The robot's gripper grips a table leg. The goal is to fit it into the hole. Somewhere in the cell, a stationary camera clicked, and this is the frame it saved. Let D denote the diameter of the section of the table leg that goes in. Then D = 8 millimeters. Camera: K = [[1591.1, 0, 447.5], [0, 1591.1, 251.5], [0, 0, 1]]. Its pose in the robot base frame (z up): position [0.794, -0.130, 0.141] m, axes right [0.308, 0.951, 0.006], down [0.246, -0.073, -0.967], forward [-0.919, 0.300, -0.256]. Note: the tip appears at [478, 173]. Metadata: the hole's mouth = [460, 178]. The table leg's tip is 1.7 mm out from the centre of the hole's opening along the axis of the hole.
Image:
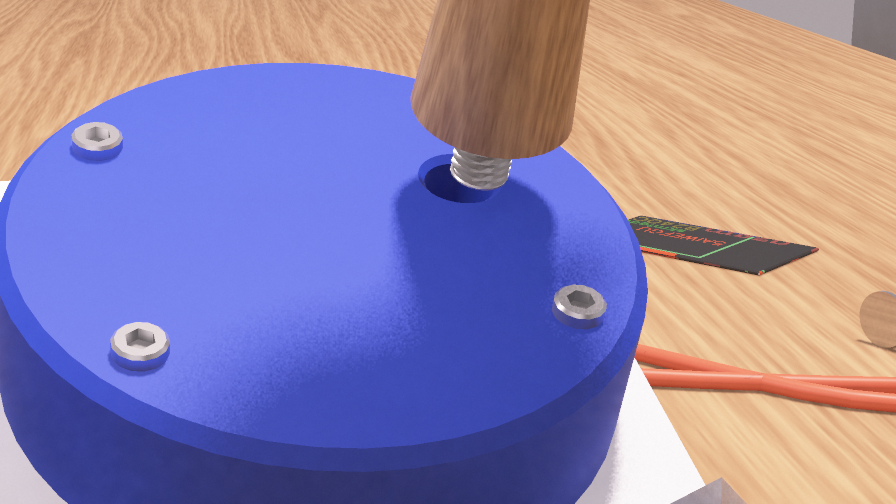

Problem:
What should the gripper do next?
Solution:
Shift the table leg 2 mm left and 1 mm to the far side. Then guide it straight in.
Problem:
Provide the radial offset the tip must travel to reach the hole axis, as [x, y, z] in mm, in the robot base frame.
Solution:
[-1.5, -1.9, 0.6]
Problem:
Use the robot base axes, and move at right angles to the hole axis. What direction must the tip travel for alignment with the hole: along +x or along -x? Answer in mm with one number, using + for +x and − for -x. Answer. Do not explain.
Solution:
-1
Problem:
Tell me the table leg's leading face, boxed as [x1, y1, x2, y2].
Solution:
[450, 156, 507, 191]
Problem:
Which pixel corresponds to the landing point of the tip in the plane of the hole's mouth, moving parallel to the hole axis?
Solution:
[477, 184]
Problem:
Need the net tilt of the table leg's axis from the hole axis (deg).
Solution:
2
